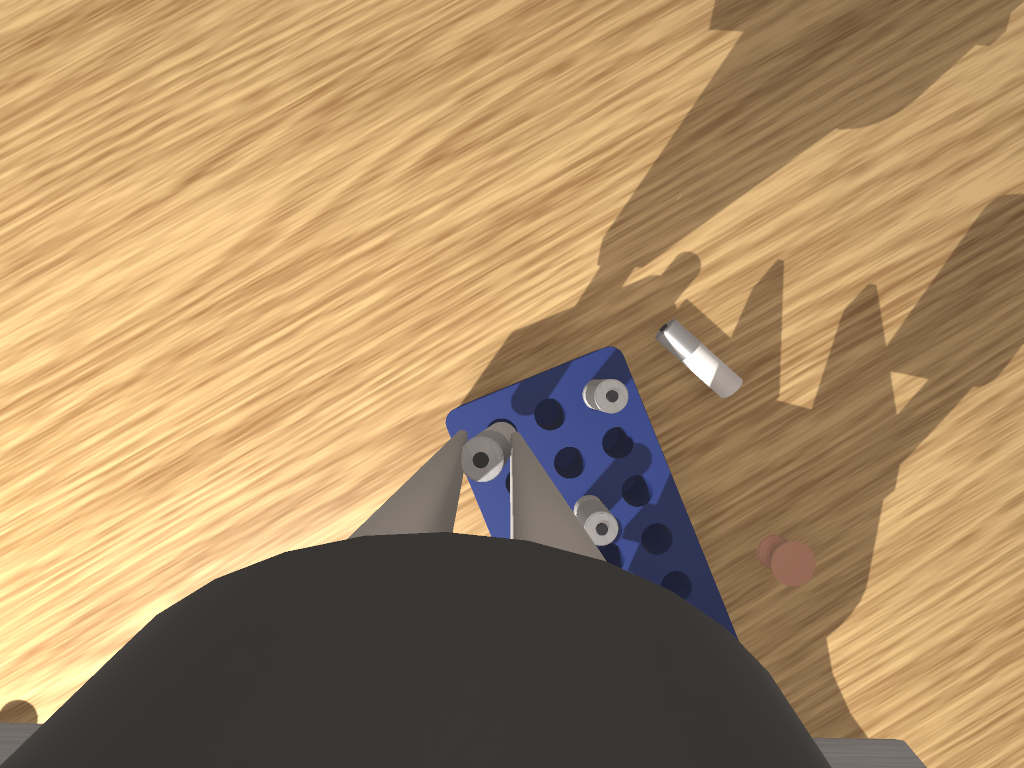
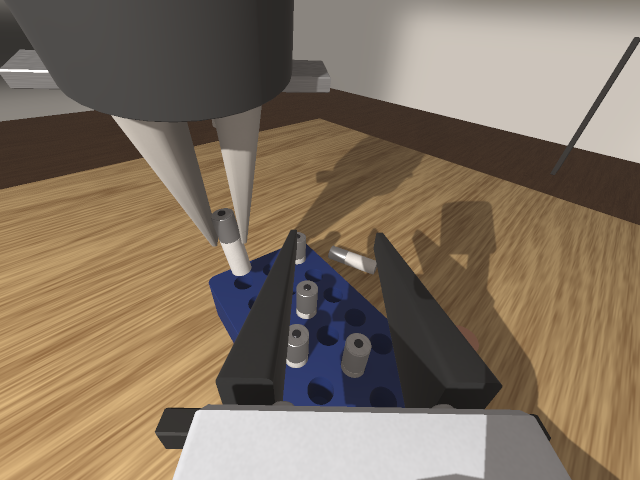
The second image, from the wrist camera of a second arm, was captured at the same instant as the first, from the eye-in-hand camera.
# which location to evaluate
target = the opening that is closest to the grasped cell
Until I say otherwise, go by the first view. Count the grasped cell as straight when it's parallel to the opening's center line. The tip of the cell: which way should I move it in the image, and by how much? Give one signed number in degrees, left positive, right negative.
7°
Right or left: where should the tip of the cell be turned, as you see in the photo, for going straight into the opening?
left
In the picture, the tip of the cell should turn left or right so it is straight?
left
